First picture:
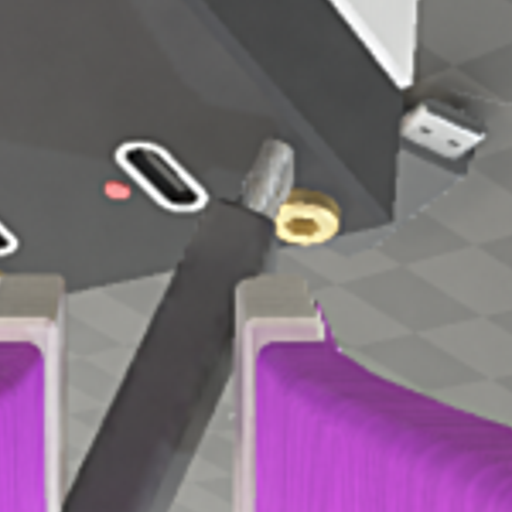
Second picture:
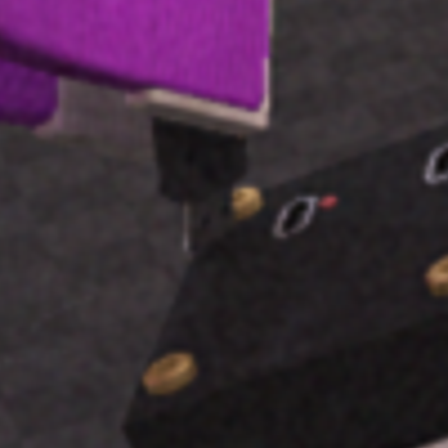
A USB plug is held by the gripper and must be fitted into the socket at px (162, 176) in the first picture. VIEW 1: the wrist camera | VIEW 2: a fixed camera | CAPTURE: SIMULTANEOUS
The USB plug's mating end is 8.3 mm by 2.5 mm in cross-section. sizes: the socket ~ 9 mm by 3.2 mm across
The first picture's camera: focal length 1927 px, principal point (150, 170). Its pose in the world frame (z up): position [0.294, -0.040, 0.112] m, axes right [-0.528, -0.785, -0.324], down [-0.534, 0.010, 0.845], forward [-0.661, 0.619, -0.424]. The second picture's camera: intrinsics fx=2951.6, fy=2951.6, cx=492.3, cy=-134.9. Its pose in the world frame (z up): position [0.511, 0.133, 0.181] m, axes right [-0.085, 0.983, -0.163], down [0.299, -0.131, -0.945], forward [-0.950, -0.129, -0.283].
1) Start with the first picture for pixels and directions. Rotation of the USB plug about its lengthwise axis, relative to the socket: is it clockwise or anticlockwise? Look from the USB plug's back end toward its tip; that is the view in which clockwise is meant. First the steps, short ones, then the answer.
Across its tip, its midline runs from (265, 155) to (294, 166)
Matched to the socket, that would run from (267, 160) to (292, 162)
So it's rolled about 32° clockwise
Final answer: Clockwise

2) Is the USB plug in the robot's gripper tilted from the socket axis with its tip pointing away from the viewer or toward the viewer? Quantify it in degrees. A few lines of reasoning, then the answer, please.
If it were straight, the USB plug would be seen about 55° from end-on
It's seen about 66° from end-on
Its back end leans 66 - 55 = 11° away from the viewer, so its tip points toward the viewer
Final answer: Toward, 11°

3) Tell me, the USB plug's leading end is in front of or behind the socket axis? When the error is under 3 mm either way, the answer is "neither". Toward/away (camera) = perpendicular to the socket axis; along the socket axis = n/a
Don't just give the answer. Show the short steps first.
The first picture: tip at (280, 161), socket at (162, 176)
The second picture: tip at (210, 237), socket at (295, 216)
Let g be the gap along the axis, d the offset away from the first picture's camera, and s the offset to the right in the first picture
s ≈ 9.4 mm
In the first picture it looks -2.7 mm out along the axis: 0.83 g + 0.56 d - 0.02 s = -2.7
In the second picture it looks -10.4 mm across the axis (right is positive): 0.8 d - 0.61 s = -10.4
Solving: g = 0.9 mm, d = -5.8 mm
Final answer: In front

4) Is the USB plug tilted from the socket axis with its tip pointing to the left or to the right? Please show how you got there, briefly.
Tip at (280, 161)
30 mm back along its center line: (122, 495)
If it were straight, that would be at (240, 504)
The difference has a component of 117.5 px to the left
At about 13.73 px/mm, that's 117.5 / 13.73 = 8.6 mm
Its back end leans asin(8.6 / 30) = 17° that way, so its tip points to the right
Final answer: Right
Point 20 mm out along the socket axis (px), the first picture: (128, 389)
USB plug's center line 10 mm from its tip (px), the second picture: (202, 162)
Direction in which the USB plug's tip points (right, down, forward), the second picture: [0.06, 0.95, 0.32]
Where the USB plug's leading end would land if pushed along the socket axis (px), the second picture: (213, 244)
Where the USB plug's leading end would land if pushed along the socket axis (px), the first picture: (281, 151)

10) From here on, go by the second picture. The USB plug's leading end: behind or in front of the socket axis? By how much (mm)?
Behind, 4.0 mm
